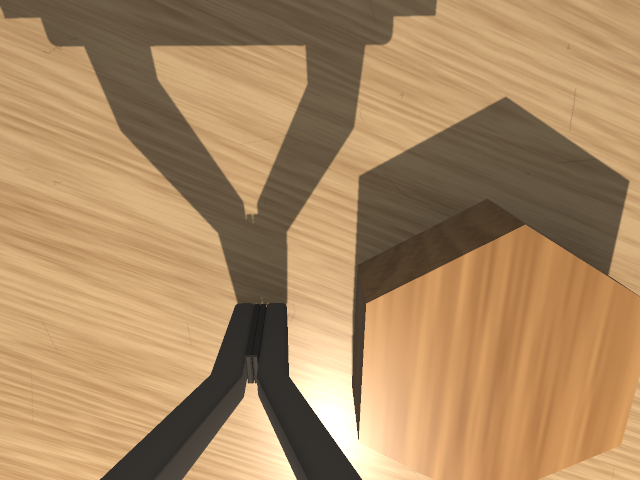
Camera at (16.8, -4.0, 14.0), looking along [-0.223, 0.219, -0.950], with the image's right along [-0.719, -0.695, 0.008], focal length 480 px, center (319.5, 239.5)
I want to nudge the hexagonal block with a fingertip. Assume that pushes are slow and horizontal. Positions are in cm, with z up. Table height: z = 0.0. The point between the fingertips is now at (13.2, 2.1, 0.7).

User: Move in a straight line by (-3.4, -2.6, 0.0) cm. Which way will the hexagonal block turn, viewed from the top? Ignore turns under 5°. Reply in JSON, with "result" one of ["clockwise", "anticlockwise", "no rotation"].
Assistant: {"result": "no rotation"}

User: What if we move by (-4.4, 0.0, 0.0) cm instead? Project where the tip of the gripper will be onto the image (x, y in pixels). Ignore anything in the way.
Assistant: (361, 400)

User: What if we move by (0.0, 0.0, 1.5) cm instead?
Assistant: (255, 341)

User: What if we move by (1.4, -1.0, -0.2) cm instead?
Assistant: (248, 263)
